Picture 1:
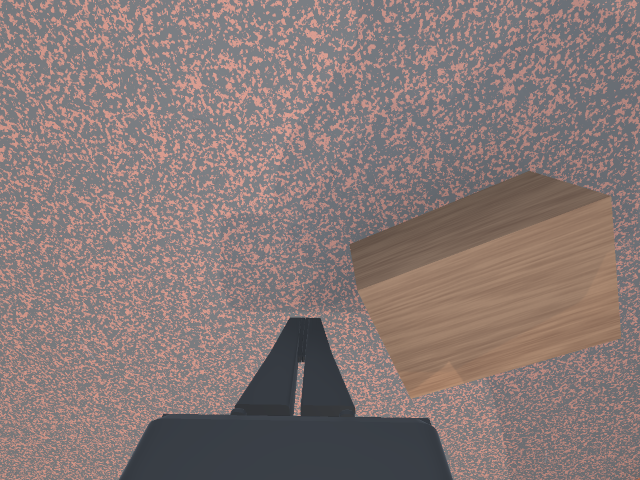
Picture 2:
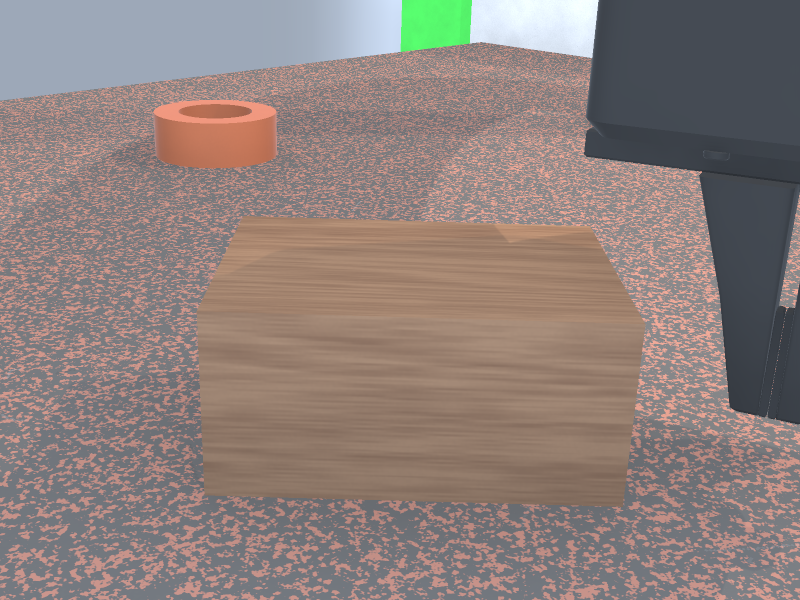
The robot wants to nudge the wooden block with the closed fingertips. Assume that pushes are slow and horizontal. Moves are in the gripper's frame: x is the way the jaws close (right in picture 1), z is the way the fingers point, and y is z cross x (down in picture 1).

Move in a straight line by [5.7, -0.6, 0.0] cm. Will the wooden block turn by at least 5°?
Yes.
